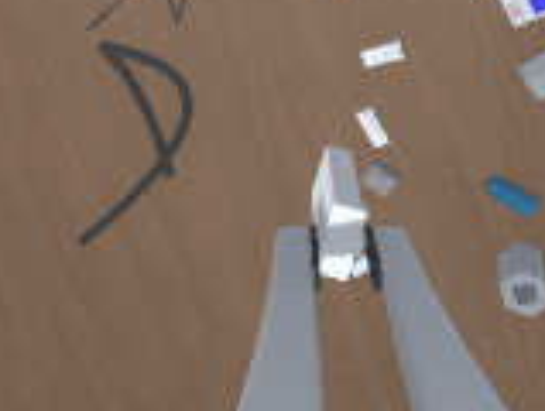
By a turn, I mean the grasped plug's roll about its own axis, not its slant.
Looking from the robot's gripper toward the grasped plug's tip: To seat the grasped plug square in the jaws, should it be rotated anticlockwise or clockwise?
anticlockwise
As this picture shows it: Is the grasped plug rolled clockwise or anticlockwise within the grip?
clockwise
